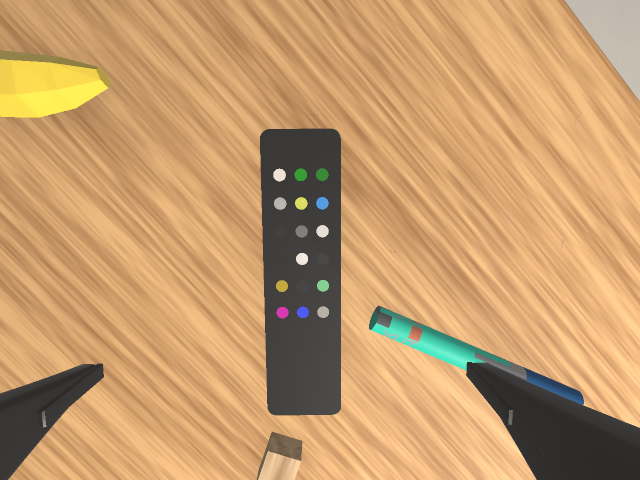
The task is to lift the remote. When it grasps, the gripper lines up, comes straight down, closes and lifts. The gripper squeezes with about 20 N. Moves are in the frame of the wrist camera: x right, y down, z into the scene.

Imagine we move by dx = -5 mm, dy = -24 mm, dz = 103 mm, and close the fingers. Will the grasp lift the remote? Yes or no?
No

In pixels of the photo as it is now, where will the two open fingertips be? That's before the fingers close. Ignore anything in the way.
(199, 265) and (386, 265)

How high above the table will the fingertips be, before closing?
21 mm

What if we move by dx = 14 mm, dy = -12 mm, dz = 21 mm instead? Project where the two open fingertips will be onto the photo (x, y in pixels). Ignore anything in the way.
(177, 313) and (482, 312)

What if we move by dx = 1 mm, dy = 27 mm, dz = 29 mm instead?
(153, 415) and (439, 414)

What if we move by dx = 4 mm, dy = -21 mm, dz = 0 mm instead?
(118, 300) and (479, 298)
